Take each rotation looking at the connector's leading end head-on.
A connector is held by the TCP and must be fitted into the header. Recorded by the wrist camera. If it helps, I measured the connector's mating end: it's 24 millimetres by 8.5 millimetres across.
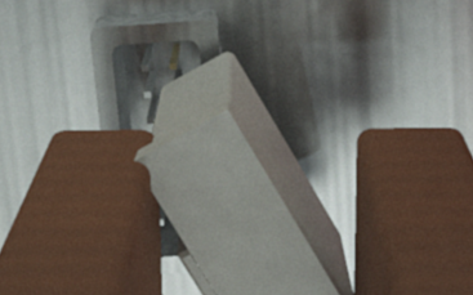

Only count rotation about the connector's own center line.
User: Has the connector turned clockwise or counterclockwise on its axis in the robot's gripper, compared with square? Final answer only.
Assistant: Clockwise
